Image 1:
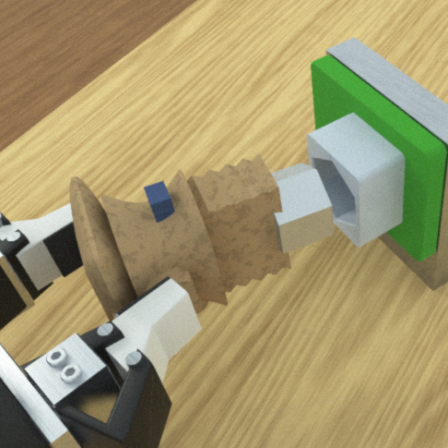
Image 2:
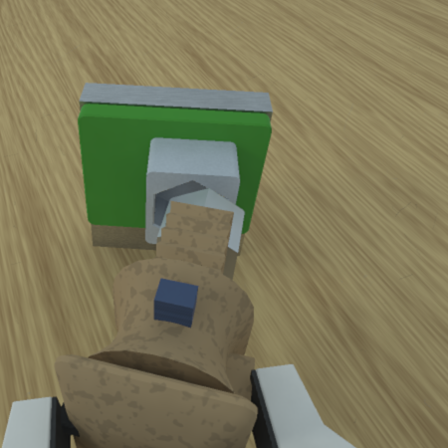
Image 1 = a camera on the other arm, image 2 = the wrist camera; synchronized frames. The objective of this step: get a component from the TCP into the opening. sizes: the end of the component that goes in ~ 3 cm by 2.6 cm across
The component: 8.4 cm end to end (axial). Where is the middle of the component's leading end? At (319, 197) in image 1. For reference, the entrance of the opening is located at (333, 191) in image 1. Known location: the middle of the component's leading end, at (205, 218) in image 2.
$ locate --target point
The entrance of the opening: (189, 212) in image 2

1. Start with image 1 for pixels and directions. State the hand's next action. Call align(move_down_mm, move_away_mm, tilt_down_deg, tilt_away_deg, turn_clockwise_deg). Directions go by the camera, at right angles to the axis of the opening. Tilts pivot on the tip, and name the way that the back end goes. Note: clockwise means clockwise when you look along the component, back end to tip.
align(0.6, 9.0, 8, -7, 1)
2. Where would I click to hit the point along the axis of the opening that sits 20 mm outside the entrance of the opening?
(290, 214)
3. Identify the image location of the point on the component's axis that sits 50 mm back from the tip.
(189, 244)
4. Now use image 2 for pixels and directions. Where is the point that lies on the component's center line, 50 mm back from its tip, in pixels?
(175, 338)
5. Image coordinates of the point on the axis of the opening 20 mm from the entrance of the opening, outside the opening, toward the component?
(189, 251)
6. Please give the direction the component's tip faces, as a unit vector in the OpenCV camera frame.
[0.25, -0.66, 0.71]
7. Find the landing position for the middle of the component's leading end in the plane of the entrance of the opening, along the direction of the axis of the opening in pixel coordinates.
(205, 199)
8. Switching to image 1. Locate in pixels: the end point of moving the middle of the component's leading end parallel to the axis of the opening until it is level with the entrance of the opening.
(341, 186)
